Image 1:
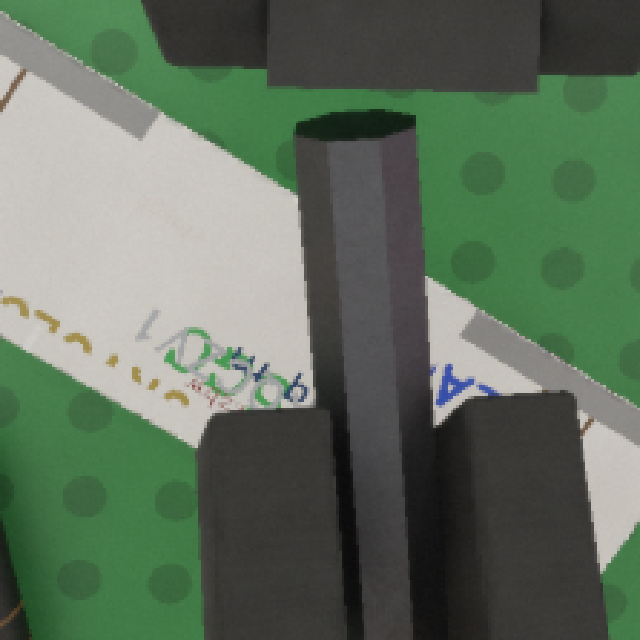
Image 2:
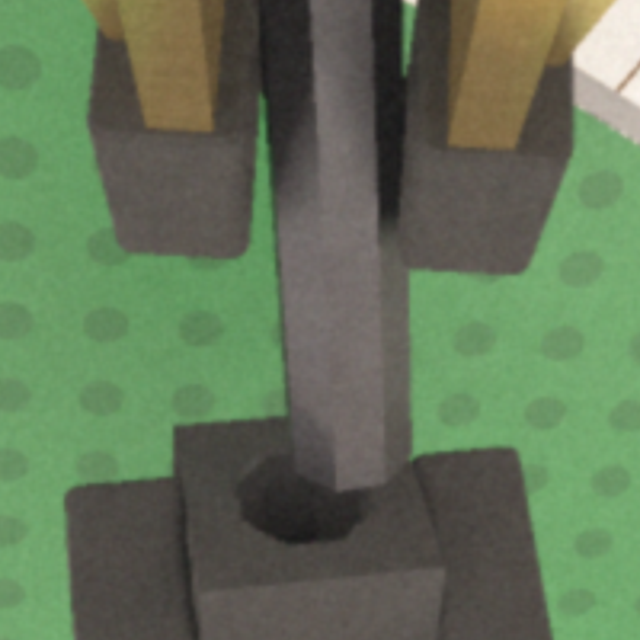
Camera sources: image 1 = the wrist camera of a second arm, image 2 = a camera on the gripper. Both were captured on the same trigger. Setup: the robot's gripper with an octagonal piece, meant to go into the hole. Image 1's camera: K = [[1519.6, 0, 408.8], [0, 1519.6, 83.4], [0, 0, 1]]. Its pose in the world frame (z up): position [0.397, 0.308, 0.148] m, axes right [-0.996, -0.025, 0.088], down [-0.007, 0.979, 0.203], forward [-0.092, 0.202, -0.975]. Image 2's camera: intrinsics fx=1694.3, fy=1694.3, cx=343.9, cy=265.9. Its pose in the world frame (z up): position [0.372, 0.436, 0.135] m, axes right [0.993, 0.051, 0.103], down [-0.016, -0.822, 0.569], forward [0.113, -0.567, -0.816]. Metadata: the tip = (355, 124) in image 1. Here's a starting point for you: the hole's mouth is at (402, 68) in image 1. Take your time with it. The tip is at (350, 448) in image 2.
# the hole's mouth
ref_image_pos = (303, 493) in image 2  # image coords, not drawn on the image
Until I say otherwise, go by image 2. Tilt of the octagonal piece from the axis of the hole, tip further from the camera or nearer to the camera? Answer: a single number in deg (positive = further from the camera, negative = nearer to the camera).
-2
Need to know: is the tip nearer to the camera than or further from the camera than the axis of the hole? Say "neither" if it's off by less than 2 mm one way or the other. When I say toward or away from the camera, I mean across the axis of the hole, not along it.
neither
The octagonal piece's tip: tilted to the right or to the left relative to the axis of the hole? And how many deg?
right, 5 deg
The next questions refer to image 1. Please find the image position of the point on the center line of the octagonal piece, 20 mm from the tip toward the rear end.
(370, 342)
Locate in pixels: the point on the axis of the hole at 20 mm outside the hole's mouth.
(397, 293)
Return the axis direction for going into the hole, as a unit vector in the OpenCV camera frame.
[0.02, -0.99, -0.17]
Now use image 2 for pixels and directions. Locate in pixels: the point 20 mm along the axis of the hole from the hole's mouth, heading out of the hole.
(313, 318)
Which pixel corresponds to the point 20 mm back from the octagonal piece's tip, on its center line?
(341, 263)
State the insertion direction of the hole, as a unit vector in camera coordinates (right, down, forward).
[-0.05, 0.80, 0.59]
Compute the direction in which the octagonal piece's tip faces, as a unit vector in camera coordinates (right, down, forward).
[0.04, 0.82, 0.57]
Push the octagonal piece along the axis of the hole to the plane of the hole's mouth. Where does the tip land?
(346, 489)
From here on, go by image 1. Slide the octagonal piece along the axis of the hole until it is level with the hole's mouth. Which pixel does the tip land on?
(356, 67)
